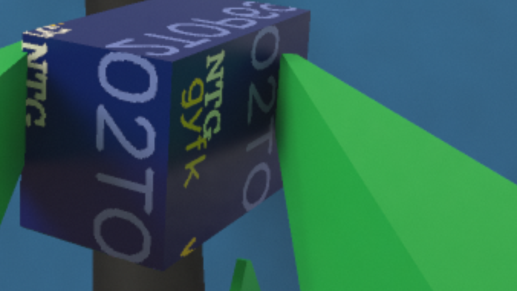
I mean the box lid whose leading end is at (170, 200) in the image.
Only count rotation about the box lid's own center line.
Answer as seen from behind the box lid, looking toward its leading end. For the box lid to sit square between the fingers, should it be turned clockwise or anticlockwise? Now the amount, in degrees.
anticlockwise, 29.7 degrees
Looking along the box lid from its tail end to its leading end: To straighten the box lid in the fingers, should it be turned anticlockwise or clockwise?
anticlockwise
